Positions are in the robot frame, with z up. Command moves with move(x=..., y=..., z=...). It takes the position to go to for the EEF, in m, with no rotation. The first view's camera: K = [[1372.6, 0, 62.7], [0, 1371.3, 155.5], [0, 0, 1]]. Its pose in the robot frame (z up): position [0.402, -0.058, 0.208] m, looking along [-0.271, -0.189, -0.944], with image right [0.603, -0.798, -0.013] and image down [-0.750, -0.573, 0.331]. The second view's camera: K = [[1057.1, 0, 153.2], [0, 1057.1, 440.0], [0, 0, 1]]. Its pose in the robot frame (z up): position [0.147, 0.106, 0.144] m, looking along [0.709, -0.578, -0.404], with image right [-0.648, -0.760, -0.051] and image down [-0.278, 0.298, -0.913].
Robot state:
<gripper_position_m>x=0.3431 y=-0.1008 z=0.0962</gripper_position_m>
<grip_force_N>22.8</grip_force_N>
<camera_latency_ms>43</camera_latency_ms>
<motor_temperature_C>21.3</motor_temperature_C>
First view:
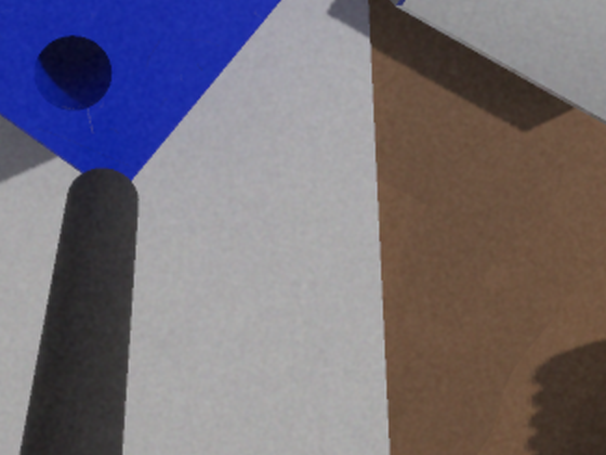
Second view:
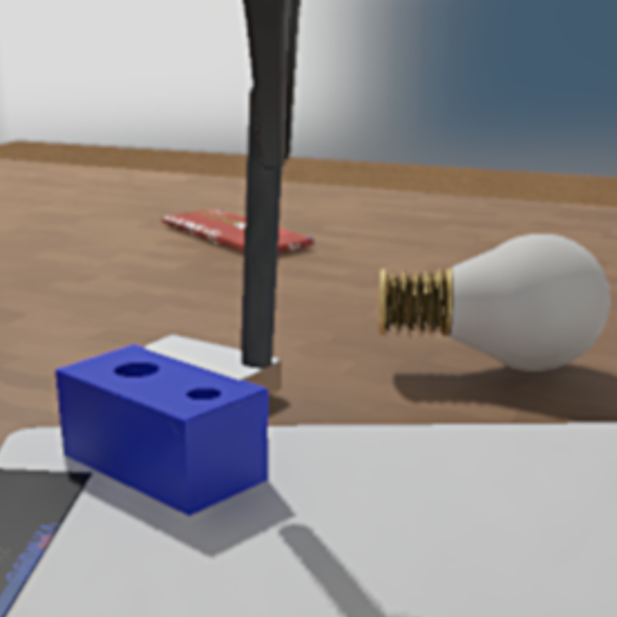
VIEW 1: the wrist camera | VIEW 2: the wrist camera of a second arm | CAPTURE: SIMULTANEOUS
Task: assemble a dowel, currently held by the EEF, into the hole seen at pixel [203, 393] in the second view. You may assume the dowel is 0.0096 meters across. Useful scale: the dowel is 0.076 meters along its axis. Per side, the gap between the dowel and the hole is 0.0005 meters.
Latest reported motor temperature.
21.3 C
